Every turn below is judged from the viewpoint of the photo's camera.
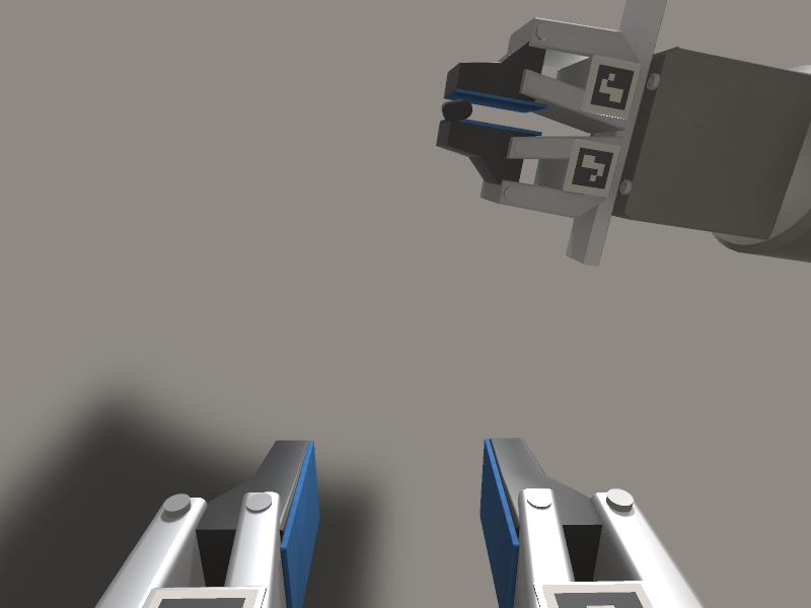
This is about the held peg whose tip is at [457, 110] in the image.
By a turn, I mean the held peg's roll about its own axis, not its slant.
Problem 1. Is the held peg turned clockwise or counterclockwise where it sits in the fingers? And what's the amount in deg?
counterclockwise, 18°
